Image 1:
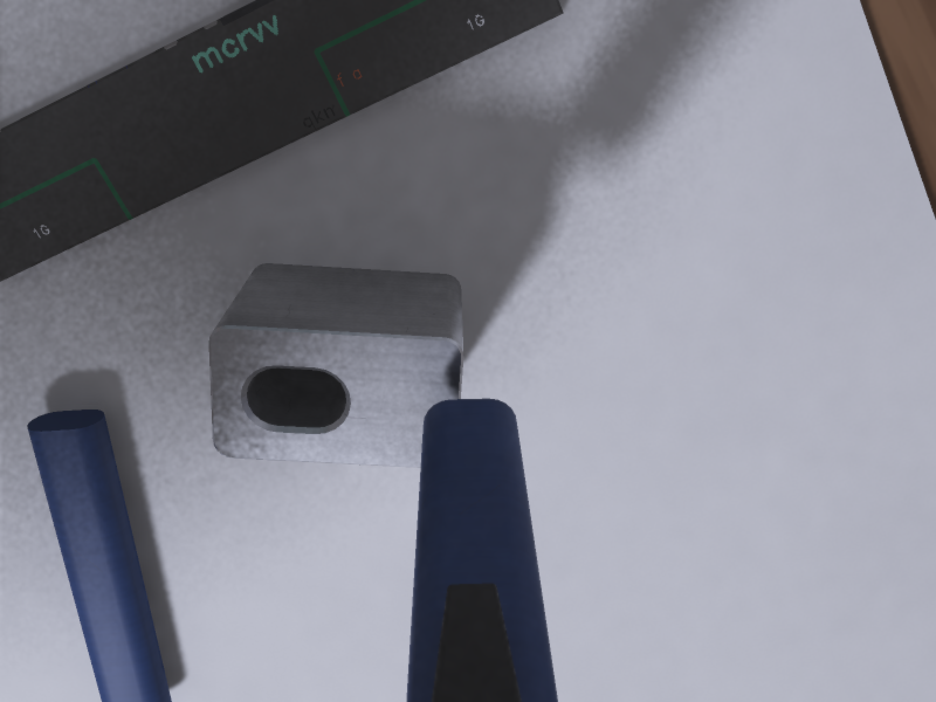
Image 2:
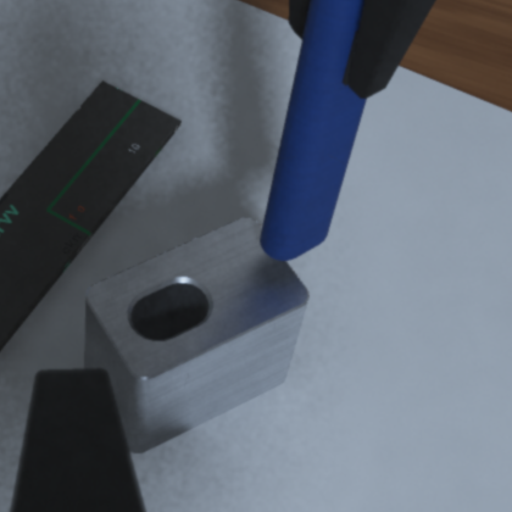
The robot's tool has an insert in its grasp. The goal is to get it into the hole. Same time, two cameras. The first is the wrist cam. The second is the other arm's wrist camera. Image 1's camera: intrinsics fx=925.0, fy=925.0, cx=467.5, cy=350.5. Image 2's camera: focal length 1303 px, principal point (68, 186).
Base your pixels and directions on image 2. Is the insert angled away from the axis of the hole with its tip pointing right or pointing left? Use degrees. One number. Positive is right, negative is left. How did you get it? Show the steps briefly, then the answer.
Tip at (293, 235)
50 mm back along its center line: (325, 110)
If it were straight, that would be at (325, 110)
The difference has a component of 0.0 px left
At about 4.58 px/mm, that's 0.0 / 4.58 = 0.0 mm
Its tail end leans asin(0.0 / 50) = 0° that way
Final answer: 0

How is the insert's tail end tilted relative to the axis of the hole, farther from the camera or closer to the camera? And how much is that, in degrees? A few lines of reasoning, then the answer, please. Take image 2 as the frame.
If it were straight, the insert would be seen about 35° from end-on
It's seen about 35° from end-on
Its tail end leans 35 - 35 = 0°
Final answer: 0 degrees

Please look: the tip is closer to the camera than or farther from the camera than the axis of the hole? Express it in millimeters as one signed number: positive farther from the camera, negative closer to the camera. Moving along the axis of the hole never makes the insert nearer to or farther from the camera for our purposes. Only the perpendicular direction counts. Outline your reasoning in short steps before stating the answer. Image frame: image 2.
Image 2: tip at (293, 235), hole at (170, 308)
Image 1: tip at (470, 424), hole at (295, 400)
Let g be the gap along the axis, d the offset away from image 2's camera, and s the offset to the right in image 2
s ≈ 26.8 mm
In image 2 it looks 22.4 mm out along the axis: 0.51 g + 0.86 d - 0.07 s = 22.4
In image 1 it looks -6.6 mm out along the axis: 0.45 g - 0.82 d + 0.35 s = -6.6
Solving: g = 7.7 mm, d = 23.7 mm
Final answer: +23.7

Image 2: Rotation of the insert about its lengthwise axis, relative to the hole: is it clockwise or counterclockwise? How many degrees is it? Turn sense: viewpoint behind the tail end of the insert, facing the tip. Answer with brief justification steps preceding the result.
Across its tip, its midline runs from (280, 219) to (308, 251)
Matched to the hole, that would run from (281, 218) to (306, 252)
So it's rolled about 5° counterclockwise
Final answer: 5 degrees counterclockwise
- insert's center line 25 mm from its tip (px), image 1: (472, 489)
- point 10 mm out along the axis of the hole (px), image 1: (288, 422)
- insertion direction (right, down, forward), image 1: [-0.02, -0.38, 0.93]
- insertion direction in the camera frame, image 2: [0.00, 0.58, 0.81]
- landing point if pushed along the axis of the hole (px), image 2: (289, 251)
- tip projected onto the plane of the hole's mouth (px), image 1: (469, 408)
